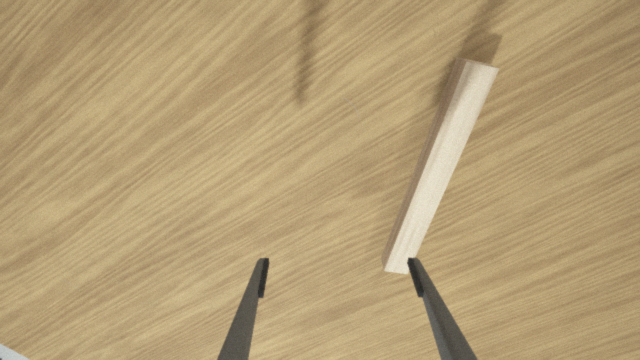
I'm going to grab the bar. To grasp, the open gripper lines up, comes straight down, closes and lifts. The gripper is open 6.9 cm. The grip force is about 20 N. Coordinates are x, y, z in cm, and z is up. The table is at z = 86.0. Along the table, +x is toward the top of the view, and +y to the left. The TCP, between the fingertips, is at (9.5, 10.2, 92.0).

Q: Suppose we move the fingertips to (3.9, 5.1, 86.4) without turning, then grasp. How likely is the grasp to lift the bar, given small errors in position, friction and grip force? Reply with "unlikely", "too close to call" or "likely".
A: too close to call

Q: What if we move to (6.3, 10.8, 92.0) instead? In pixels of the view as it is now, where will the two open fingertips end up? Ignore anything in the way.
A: (261, 303) and (387, 303)

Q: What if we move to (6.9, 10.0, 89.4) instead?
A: (280, 260) and (393, 260)
